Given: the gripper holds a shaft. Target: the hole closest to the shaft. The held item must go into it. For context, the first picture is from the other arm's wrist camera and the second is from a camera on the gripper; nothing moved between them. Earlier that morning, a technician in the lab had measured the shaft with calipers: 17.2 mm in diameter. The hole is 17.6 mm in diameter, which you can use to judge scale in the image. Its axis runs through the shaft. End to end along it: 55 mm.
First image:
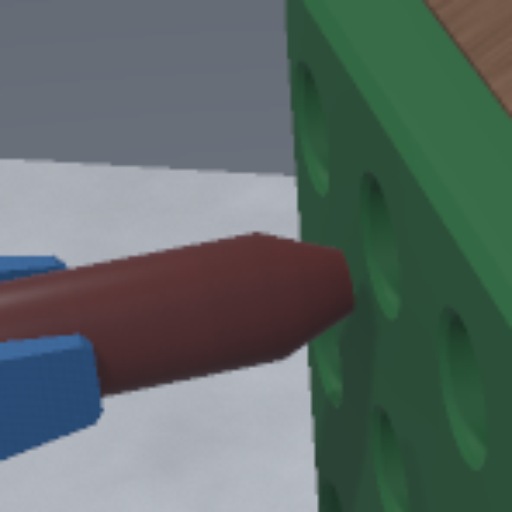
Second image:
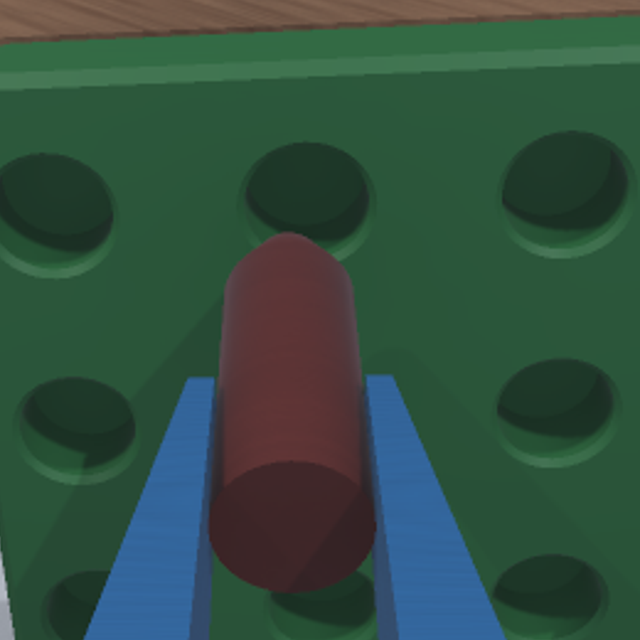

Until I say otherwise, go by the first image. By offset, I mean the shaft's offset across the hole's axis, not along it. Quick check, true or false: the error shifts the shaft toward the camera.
False
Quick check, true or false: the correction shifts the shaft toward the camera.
True
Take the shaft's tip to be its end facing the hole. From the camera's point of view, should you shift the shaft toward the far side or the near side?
The near side
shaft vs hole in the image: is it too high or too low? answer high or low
low
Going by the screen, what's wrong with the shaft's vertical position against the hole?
It's low
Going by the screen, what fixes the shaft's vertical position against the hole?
Bring it higher
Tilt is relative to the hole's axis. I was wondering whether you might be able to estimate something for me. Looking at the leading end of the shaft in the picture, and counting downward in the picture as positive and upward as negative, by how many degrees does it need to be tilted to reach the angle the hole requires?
+2°
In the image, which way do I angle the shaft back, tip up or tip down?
Tip down
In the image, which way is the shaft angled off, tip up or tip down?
Tip up
